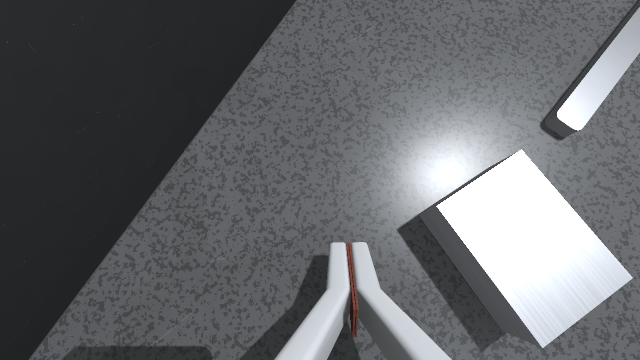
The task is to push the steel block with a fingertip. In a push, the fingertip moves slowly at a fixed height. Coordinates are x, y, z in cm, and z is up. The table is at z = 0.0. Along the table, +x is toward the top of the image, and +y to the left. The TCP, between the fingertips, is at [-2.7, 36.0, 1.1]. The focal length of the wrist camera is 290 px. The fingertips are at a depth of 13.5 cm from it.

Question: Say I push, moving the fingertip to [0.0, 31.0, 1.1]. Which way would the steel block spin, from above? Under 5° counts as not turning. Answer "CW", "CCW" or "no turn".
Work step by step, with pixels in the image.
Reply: The push goes from [348, 256] to [449, 199].
In the image, it goes mostly right.
The center of mass is at [511, 242].
The push's line passes above the center of mass.
Pushing right, above the center of mass, turns it clockwise.
Answer: CW
